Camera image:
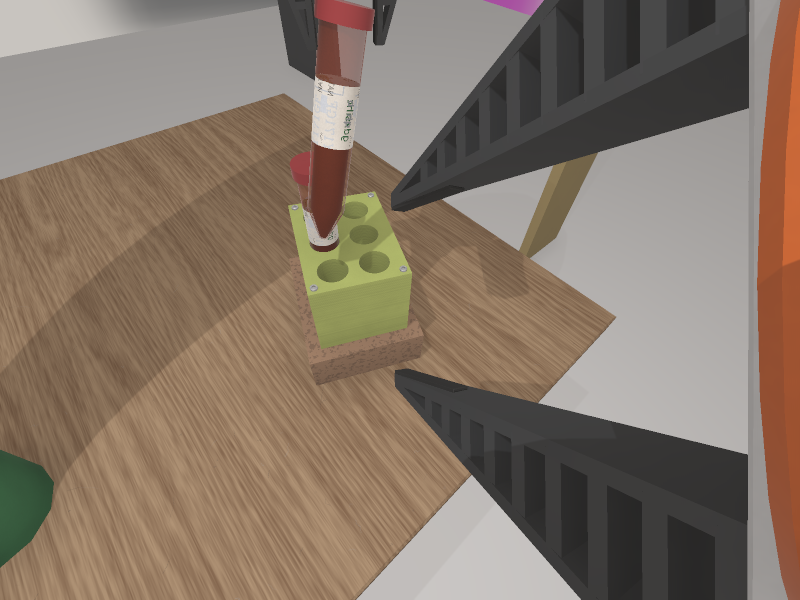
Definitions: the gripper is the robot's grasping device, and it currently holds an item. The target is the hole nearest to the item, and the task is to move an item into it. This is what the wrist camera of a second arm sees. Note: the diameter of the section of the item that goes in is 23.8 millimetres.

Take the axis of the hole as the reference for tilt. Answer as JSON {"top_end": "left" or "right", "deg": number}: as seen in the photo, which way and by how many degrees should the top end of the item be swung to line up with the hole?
{"top_end": "left", "deg": 13}

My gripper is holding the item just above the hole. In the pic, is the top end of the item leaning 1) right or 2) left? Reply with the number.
1

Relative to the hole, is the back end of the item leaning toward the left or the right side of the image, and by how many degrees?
Toward the right side, 13 degrees

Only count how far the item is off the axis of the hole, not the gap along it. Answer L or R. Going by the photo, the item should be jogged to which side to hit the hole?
R

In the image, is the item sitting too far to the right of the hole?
No

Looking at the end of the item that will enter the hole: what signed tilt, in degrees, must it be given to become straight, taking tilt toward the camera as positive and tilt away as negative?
-10°

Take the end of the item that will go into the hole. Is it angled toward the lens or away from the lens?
Toward the lens
